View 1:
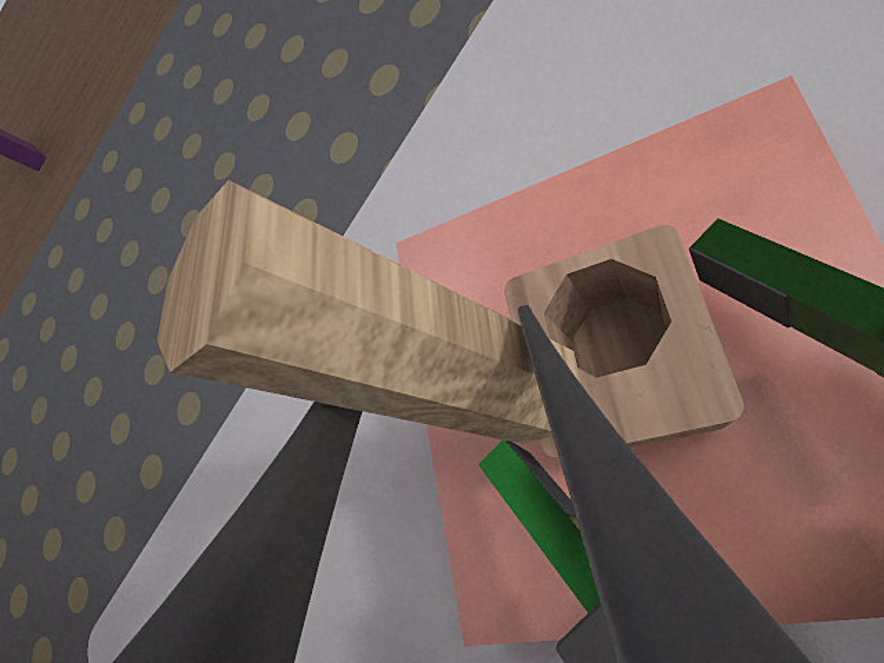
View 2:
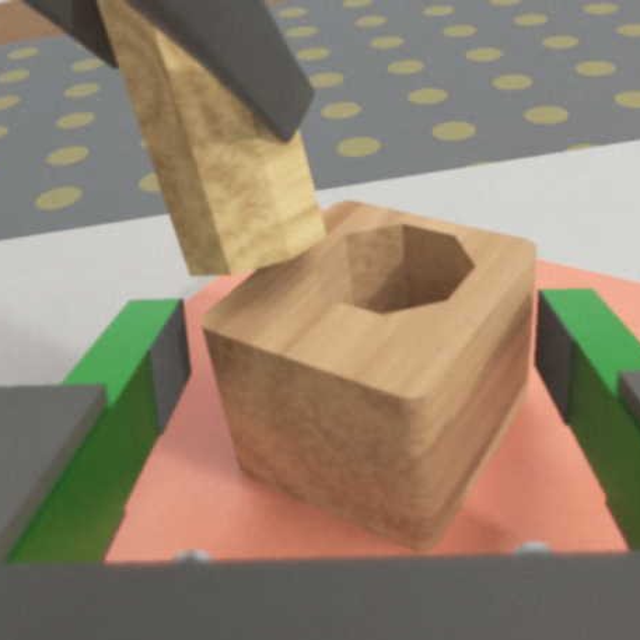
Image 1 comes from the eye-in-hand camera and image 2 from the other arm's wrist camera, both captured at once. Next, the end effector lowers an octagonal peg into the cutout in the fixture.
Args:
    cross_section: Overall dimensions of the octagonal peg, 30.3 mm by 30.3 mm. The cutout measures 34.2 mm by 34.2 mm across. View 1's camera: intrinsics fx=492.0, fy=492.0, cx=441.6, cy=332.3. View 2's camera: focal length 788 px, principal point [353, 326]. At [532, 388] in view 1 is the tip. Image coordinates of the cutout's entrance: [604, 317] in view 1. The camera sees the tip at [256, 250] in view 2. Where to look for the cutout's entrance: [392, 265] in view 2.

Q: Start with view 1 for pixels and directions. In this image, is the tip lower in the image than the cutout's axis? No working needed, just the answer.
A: Yes

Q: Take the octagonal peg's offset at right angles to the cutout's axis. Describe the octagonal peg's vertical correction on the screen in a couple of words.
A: Move it up

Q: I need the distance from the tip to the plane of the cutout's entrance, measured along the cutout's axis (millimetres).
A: 8 mm

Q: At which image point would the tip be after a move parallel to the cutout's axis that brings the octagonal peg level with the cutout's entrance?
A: [539, 391]

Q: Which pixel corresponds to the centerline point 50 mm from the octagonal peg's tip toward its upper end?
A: [410, 345]

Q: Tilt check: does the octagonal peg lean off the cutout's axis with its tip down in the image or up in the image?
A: Down

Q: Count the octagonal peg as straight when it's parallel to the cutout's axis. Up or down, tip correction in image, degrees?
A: Up 5°

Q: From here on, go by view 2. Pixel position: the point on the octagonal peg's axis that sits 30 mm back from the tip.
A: [216, 113]

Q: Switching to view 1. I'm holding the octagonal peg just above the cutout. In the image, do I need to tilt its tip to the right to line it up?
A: No

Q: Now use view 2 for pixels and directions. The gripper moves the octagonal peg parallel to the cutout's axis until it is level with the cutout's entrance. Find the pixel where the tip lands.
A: [262, 278]

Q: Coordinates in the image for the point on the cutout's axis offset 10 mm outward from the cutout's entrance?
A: [390, 226]

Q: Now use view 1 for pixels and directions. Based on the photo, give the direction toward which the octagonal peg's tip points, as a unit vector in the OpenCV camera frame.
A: [0.68, 0.27, 0.68]

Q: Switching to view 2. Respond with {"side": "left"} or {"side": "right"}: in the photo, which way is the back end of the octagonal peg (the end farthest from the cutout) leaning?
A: {"side": "left"}

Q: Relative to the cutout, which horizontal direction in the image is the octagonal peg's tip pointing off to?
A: Right
